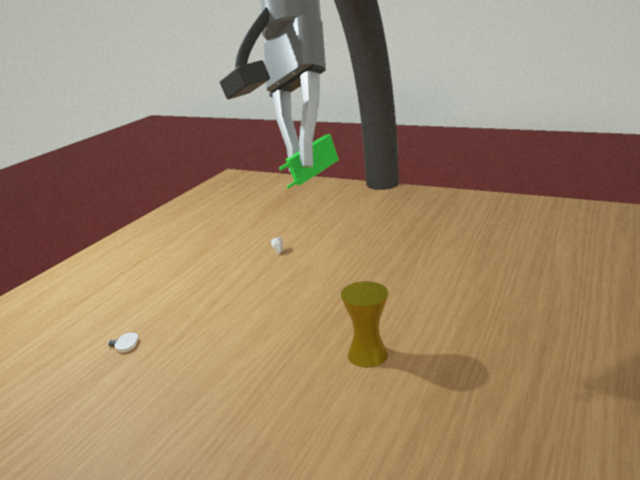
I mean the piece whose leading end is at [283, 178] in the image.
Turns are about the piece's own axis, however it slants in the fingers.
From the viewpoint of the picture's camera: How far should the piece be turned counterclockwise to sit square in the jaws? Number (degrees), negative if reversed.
16
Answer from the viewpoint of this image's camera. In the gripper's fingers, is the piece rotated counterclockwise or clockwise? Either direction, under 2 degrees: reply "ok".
Clockwise
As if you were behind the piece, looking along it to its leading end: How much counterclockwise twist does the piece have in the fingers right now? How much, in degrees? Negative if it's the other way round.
16
